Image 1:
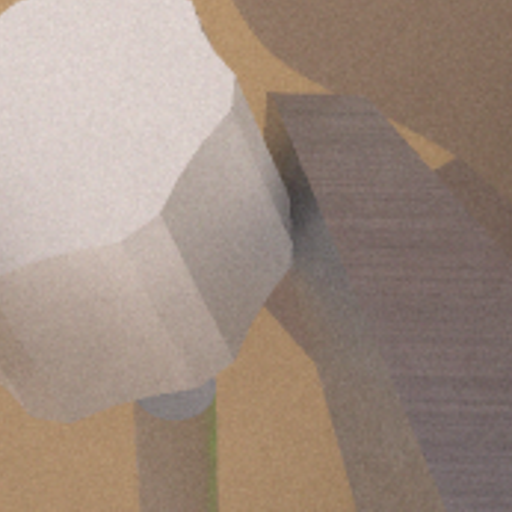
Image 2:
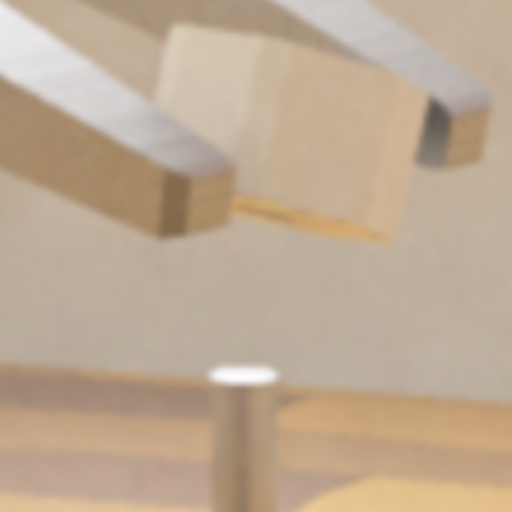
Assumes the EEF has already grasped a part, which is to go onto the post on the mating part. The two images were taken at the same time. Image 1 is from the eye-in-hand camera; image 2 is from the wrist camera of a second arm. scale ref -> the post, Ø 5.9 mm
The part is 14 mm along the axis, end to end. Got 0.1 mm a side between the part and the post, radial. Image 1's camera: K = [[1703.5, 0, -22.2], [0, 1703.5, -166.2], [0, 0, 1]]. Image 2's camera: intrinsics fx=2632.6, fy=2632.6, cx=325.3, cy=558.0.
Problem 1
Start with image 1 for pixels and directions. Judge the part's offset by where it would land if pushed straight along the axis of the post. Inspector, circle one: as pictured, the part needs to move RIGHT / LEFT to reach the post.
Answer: Right

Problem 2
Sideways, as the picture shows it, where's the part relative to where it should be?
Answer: Too far left

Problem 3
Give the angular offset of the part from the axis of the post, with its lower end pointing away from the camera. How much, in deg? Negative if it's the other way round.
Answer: 1

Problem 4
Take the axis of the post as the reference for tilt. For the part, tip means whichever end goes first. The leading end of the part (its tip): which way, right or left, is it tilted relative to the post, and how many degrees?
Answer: Right, 18°

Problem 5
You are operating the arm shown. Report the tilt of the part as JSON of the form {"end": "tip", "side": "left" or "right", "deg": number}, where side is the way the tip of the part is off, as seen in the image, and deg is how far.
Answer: {"end": "tip", "side": "right", "deg": 18}

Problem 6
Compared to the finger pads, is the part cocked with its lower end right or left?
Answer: right

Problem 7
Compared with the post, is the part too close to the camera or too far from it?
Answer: Too close

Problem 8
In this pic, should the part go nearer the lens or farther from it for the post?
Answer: Farther
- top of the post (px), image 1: [173, 385]
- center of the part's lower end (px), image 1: [120, 262]
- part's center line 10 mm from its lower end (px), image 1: [64, 158]
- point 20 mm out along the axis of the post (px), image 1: [165, 178]
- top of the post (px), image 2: [244, 375]
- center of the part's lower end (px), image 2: [261, 212]
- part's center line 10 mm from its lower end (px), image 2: [287, 102]
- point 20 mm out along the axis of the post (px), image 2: [243, 149]
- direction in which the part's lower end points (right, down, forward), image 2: [-0.23, 0.97, 0.05]
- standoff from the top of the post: 14 mm
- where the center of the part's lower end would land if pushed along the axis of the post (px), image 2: [261, 368]
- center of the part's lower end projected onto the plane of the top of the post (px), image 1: [129, 403]
